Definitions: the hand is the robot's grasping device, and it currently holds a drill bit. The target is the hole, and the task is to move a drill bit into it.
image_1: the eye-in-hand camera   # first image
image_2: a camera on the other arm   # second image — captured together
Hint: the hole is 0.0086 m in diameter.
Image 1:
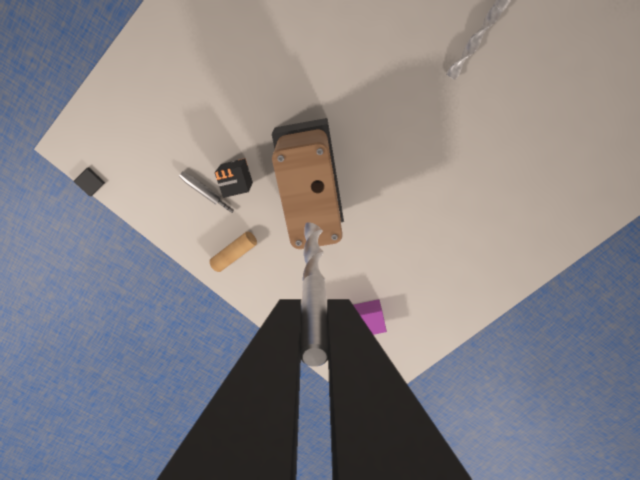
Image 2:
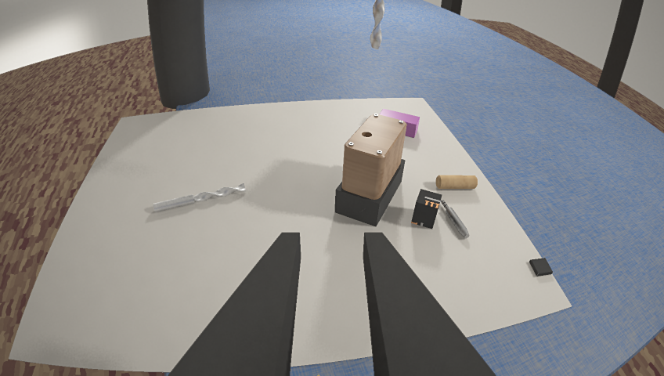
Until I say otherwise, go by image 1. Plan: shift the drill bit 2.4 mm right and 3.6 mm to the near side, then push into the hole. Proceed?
Not yet. That move goes the wrong way. Swing the drill bit's rear end 2° to the near side, pivoting on its leading end. Move the drill bit 2.4 mm right and 3.6 mm to the far side. Then push it straight in.
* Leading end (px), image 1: (313, 227)
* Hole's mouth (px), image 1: (317, 186)
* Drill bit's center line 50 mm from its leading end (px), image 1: (314, 285)
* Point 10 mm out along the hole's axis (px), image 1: (317, 191)
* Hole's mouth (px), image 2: (366, 134)
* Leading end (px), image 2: (375, 47)
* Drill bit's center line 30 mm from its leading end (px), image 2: (378, 7)
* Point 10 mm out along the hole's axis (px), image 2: (367, 123)
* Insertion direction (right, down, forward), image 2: [-0.03, 0.78, 0.62]
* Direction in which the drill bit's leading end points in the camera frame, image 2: [-0.05, 0.80, 0.60]
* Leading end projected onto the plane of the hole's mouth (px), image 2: (367, 137)
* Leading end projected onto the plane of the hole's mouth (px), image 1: (313, 181)
